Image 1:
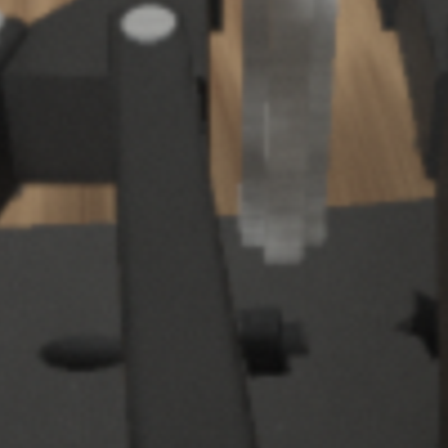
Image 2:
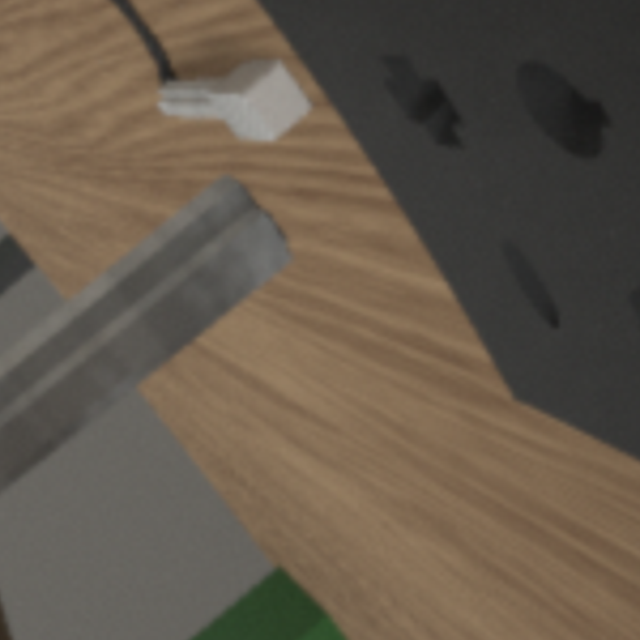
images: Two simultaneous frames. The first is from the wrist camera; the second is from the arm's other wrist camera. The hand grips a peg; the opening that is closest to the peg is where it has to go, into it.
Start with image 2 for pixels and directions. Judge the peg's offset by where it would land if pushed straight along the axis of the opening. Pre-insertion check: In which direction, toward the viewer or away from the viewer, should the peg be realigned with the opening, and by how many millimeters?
Toward the viewer, 2 mm

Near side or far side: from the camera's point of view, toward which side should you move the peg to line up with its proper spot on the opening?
Near side

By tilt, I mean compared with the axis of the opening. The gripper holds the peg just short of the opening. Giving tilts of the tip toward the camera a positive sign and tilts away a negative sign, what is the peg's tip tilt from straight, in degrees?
+6°

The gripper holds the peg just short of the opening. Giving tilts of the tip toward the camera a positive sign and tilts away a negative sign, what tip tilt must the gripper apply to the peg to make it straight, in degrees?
-6°

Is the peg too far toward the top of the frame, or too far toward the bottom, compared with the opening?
Too far toward the top

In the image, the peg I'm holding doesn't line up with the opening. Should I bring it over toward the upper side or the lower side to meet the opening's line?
lower
